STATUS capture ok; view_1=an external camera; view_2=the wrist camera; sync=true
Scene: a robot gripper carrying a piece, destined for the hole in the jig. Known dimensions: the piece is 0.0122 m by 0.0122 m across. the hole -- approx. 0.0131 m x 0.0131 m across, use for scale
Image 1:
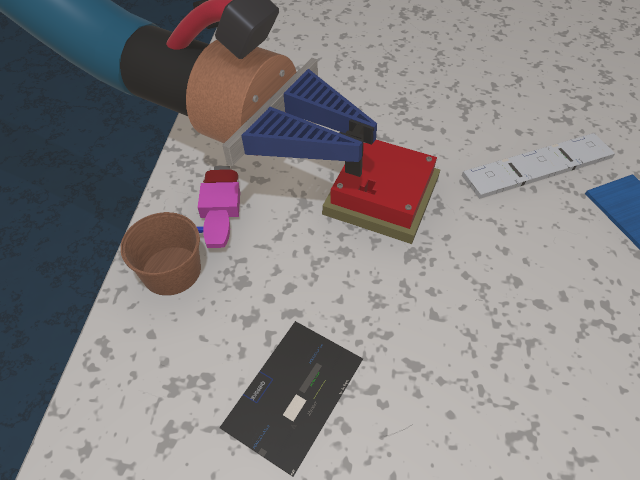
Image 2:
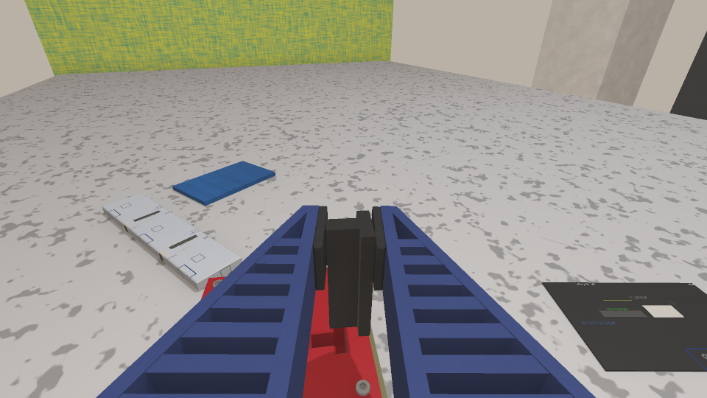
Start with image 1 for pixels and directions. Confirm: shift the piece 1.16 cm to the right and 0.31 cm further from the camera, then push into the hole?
Not yet. Tilt the piece's back end 2.3 deg to the right, pivoting on its tip. Twist it 2.5 deg anticlockwise, as seen from its back end. Then make that move, and push it straight in.
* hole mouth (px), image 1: (369, 185)
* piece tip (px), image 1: (355, 169)
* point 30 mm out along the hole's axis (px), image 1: (372, 157)
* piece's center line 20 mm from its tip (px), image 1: (356, 149)
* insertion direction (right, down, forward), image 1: [-0.01, 0.60, 0.80]
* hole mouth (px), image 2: (328, 337)
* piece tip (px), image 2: (348, 320)
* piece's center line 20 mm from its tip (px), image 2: (348, 273)
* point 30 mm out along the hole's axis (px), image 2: (325, 275)
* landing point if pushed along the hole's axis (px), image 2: (348, 360)
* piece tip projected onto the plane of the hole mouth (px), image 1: (354, 187)
